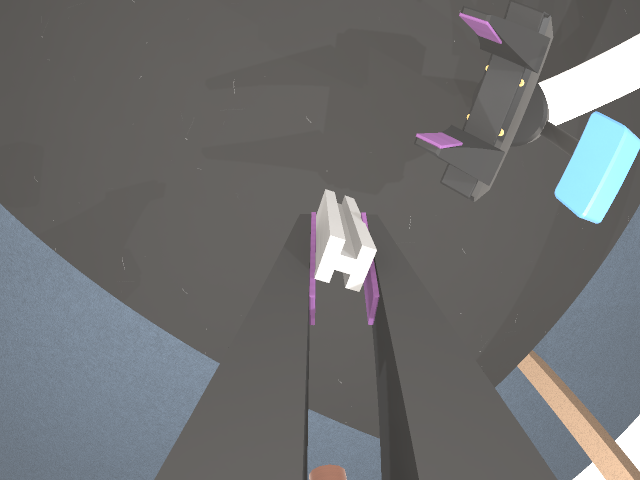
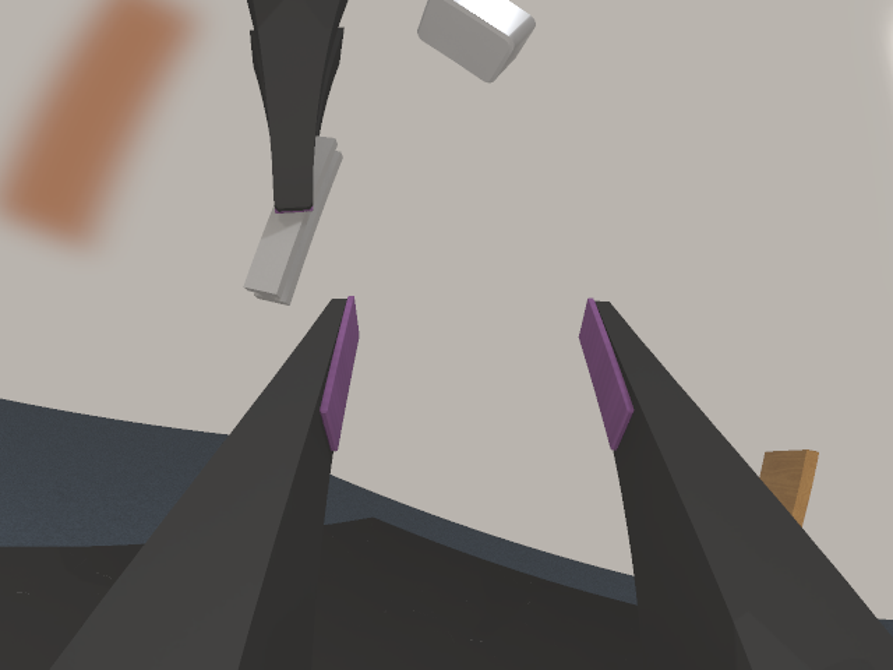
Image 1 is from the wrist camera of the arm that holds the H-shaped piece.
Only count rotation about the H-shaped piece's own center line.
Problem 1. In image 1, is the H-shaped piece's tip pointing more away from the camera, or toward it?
Away

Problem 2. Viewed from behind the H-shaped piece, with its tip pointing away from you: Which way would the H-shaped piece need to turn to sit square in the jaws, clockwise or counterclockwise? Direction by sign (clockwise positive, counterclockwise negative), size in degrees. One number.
-18
